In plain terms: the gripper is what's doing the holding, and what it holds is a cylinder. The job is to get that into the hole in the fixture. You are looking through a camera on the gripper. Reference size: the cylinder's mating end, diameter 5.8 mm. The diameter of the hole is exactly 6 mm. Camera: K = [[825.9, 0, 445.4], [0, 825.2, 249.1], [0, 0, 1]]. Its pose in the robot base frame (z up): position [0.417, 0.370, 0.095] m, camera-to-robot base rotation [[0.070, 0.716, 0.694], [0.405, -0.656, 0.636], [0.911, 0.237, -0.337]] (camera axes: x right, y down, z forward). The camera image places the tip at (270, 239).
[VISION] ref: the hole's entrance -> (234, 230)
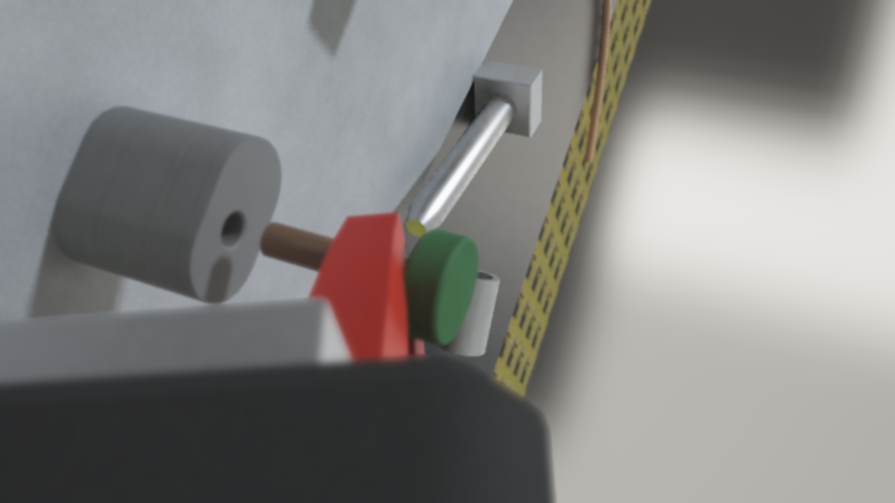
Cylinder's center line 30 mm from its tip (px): (440, 287)
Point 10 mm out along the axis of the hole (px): (285, 244)
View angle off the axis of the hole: 56°
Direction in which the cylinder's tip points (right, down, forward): [-0.92, -0.25, 0.32]
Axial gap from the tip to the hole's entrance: 7.5 mm
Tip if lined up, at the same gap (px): (272, 241)
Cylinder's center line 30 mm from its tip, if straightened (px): (439, 285)
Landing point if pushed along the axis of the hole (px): (232, 228)

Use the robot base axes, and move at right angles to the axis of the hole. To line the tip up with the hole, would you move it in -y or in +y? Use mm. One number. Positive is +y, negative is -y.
0.3

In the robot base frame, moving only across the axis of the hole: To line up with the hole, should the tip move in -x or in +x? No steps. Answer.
+x

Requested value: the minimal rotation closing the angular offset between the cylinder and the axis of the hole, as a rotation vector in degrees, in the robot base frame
[0, -1, 0]

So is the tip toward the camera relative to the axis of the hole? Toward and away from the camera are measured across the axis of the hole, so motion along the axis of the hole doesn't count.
Yes

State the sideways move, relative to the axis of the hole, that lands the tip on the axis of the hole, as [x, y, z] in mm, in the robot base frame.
[0.7, 0.3, 0.0]
